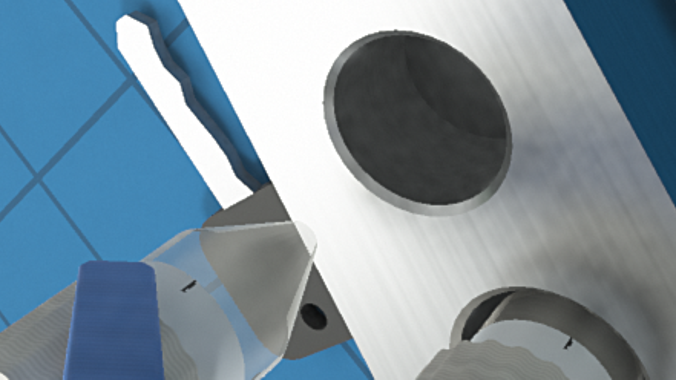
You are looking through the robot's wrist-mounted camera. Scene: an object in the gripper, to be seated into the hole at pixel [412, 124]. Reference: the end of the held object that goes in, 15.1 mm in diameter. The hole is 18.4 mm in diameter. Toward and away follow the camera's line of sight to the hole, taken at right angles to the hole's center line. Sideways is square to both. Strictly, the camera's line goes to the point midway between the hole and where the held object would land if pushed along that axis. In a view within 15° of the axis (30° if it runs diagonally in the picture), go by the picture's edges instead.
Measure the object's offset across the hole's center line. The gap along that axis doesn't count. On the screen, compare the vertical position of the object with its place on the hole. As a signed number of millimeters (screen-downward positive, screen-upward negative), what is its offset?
+1 mm
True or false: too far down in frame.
True
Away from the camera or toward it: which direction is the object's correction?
Toward the camera.
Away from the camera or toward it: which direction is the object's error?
Away from the camera.
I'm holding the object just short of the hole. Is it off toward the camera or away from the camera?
It's off away from the camera.
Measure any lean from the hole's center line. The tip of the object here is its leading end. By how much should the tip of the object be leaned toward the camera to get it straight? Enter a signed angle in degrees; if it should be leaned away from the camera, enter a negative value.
-5°
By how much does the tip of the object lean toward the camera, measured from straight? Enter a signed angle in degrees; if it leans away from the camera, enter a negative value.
5°
